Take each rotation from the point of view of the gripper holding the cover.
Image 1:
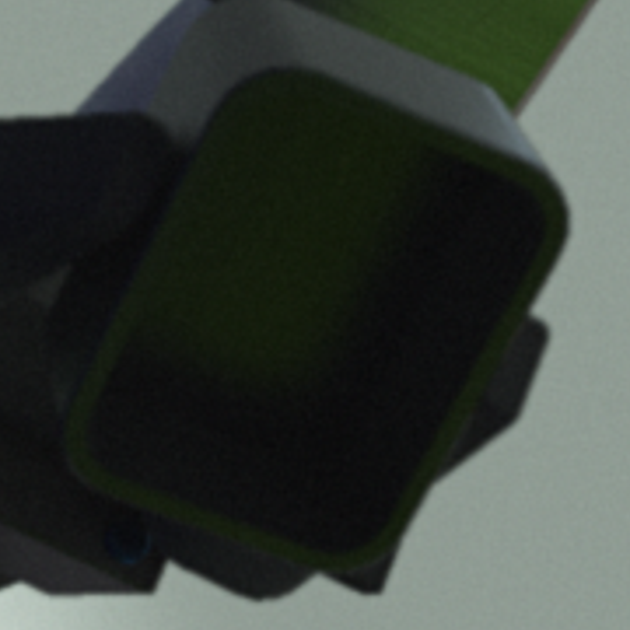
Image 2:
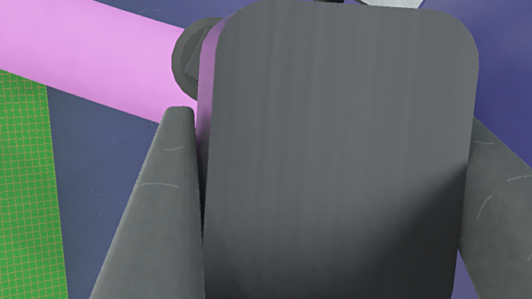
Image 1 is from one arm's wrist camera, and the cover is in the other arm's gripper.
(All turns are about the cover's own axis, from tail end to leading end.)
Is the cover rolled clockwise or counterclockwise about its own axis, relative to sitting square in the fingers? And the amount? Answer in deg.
5° clockwise
